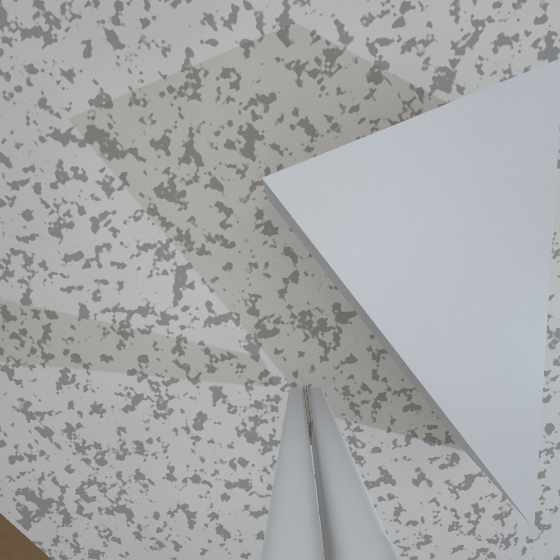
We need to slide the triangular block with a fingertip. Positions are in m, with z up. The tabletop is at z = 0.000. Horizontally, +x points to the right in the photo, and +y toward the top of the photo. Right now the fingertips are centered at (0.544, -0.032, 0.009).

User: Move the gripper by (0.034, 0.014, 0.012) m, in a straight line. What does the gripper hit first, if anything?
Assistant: The triangular block

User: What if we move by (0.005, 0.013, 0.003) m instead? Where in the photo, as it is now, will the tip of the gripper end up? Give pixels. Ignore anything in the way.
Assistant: (320, 366)
